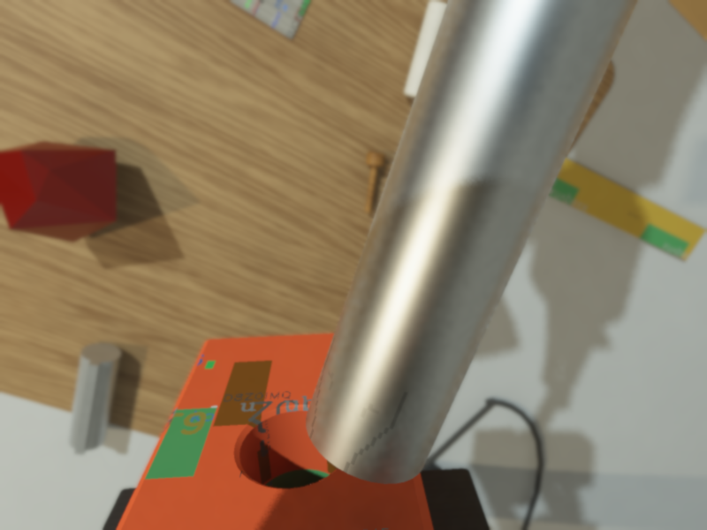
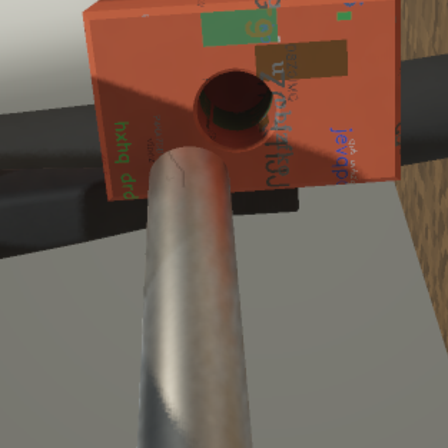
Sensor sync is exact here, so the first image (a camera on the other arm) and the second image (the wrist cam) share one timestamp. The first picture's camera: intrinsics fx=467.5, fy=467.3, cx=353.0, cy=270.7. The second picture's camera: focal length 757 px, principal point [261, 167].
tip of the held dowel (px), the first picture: [366, 433]
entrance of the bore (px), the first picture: [293, 441]
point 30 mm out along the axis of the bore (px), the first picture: [268, 177]
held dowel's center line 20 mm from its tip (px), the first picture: [445, 236]
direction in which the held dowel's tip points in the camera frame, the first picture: [-0.31, 0.90, 0.31]
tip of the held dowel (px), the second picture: [189, 178]
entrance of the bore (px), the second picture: [236, 111]
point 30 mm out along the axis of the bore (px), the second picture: [238, 177]
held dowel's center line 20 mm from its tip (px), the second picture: [191, 278]
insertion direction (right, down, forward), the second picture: [-0.04, -0.33, 0.94]
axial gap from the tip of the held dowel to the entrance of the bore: 7 mm
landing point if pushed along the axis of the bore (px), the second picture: [191, 162]
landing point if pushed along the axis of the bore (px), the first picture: [367, 491]
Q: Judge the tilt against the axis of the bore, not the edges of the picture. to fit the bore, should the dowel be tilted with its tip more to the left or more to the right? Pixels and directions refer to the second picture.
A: right
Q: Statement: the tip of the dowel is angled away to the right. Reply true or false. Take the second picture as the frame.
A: false
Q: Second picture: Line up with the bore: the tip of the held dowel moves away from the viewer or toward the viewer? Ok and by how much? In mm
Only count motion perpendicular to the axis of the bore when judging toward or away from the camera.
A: 9 mm toward
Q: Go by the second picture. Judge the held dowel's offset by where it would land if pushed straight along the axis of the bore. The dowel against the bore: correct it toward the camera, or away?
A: toward the camera
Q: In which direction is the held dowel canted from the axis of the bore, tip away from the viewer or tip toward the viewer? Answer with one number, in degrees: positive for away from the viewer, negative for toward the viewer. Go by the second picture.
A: -19
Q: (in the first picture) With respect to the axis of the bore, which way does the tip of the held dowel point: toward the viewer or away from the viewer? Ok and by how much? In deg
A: 1 degree toward
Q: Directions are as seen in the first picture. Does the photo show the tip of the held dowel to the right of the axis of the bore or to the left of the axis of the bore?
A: right
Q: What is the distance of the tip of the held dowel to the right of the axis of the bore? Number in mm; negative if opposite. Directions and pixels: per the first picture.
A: 7
